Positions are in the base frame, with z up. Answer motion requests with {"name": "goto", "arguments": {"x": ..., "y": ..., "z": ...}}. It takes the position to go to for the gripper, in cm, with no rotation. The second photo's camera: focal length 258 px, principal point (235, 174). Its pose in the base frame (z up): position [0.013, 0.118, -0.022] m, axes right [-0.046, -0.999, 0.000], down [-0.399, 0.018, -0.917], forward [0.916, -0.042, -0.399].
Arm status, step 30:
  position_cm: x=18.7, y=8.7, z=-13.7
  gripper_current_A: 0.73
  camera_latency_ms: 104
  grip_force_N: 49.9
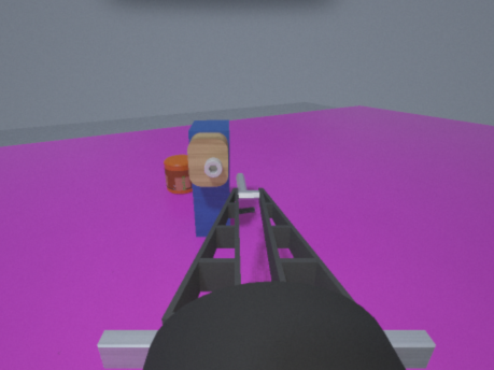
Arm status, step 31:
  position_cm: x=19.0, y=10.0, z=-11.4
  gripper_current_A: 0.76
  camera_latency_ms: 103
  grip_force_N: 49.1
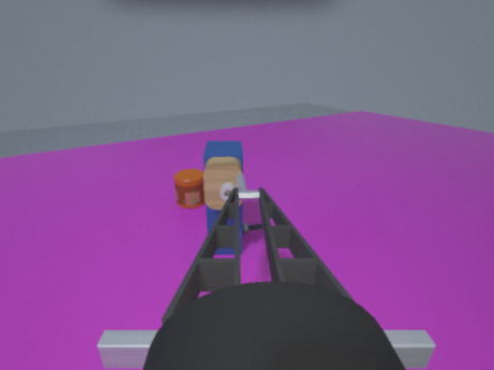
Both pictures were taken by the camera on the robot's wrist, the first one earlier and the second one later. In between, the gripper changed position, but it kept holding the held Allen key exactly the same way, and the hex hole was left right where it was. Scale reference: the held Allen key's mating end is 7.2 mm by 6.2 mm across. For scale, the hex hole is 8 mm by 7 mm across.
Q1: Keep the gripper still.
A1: {"name": "goto", "arguments": {"x": 19.0, "y": 10.0, "z": -11.4}}
